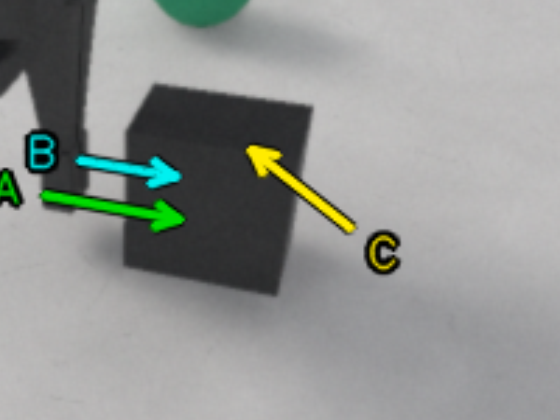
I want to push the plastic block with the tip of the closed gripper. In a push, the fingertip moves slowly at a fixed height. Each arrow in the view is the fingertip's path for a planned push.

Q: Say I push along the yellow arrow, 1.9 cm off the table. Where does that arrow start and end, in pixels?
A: From [350, 227] to [252, 150]

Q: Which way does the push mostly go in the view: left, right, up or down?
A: left

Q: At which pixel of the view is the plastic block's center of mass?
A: [215, 189]

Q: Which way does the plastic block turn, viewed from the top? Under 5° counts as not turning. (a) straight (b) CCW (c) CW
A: b
